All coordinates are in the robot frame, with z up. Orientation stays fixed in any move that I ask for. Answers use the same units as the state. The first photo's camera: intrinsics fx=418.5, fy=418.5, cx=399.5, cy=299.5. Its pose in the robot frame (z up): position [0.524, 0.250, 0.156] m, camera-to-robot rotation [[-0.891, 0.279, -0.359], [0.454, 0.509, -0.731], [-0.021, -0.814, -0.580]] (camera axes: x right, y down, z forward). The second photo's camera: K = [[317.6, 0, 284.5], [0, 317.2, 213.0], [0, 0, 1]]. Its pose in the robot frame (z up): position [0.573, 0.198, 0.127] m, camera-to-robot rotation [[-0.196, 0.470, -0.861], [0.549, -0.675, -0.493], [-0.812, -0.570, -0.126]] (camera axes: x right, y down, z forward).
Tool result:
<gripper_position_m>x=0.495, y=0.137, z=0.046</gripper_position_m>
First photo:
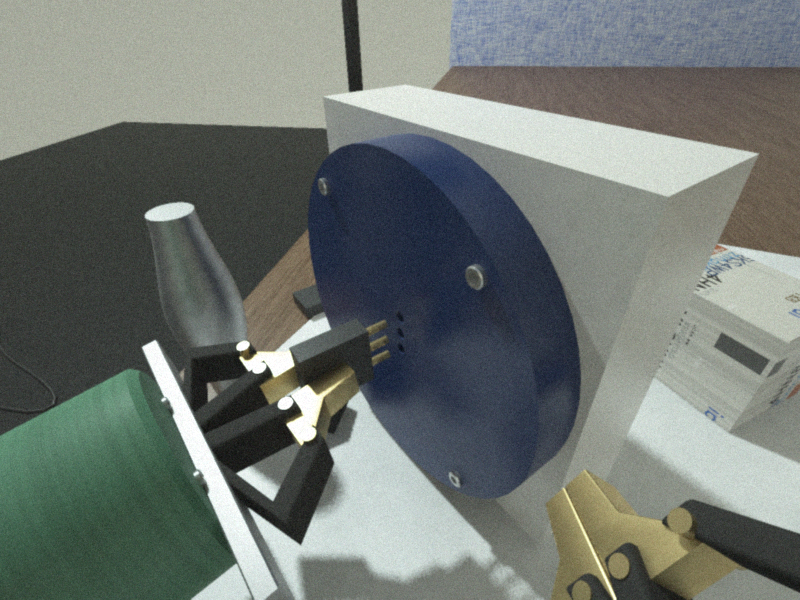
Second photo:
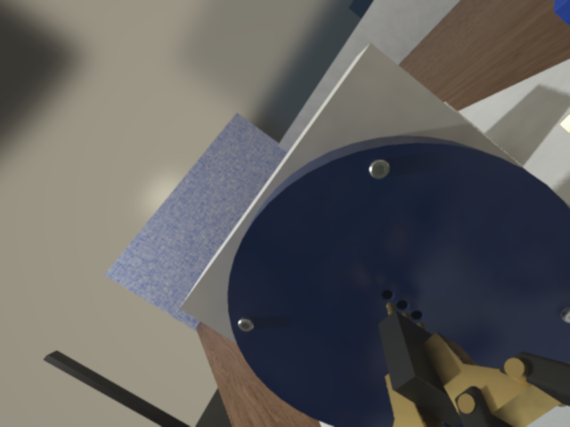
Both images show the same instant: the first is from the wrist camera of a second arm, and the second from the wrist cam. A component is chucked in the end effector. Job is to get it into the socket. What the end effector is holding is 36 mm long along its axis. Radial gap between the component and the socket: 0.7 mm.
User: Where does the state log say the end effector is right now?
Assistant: x=0.495, y=0.137, z=0.046
